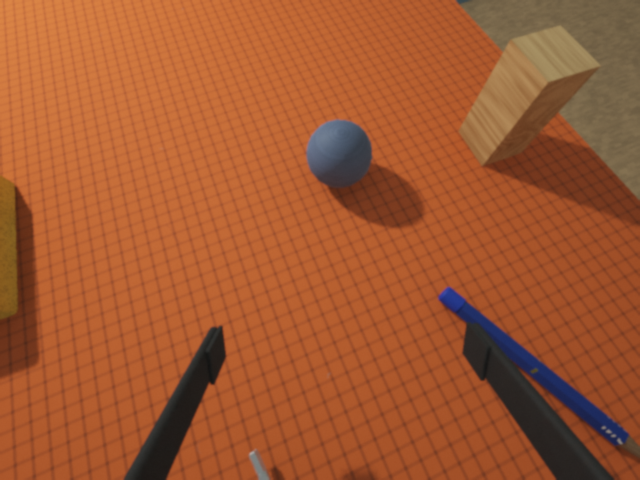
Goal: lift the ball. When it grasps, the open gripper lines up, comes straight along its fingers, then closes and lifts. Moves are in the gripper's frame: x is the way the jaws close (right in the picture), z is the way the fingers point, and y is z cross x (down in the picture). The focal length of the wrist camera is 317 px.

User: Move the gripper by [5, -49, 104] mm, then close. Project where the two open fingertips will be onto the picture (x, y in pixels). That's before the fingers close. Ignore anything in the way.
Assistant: [266, 190] and [414, 188]

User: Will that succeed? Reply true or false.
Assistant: false
